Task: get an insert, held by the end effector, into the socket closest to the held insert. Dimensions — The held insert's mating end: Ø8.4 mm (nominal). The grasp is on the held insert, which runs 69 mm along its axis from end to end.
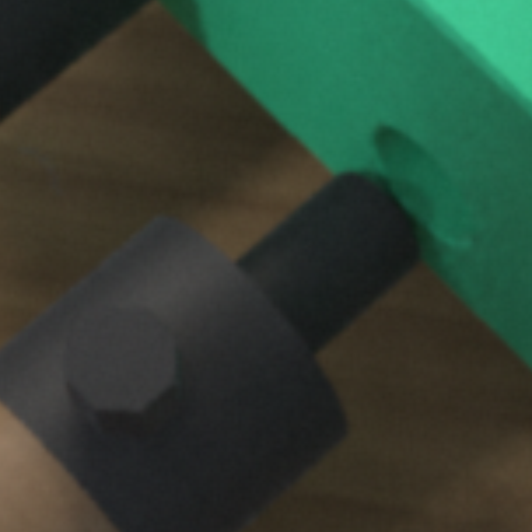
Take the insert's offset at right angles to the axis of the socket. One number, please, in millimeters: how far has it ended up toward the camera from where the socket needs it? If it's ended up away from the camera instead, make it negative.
-6.4 mm

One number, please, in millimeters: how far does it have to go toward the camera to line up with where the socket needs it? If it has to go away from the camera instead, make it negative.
+6.4 mm

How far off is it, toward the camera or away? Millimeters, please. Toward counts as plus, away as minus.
-6.4 mm
